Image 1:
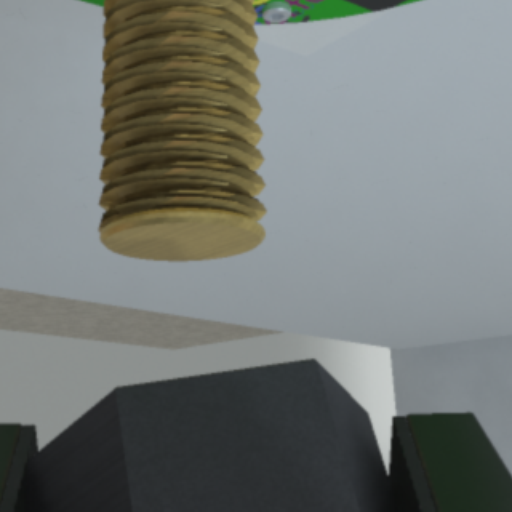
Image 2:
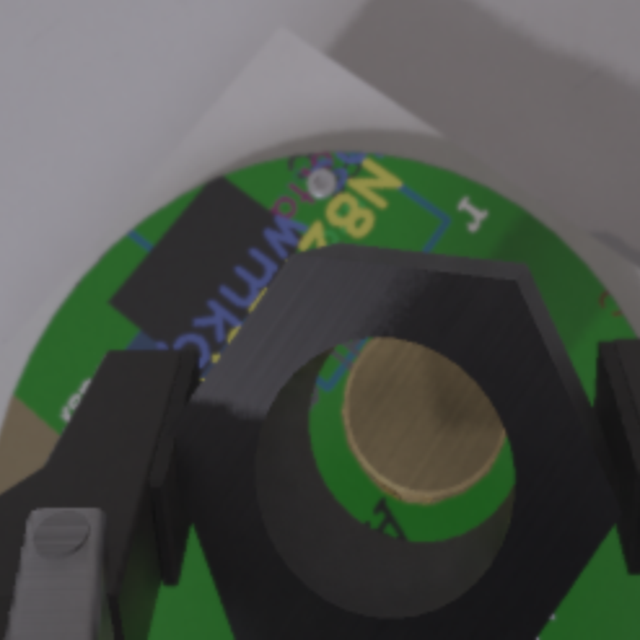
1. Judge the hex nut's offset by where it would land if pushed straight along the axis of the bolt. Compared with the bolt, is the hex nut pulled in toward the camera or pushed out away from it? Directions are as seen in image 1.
Pulled in
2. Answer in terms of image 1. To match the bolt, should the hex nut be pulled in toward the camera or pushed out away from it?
Pushed out
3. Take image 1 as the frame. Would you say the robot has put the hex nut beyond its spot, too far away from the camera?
No
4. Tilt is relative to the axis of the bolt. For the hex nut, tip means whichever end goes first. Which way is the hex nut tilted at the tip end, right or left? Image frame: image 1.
Left
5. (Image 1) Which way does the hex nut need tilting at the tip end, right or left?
Right
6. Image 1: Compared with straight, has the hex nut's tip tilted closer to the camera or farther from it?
Farther from the camera.
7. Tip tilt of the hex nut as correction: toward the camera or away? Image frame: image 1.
As correction, the tip should be tilted 17° toward the camera.
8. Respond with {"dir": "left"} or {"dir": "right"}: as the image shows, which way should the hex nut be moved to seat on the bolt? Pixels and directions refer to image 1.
{"dir": "left"}
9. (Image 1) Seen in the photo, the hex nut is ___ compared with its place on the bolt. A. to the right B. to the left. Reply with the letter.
A
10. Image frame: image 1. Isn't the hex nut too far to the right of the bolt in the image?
Yes
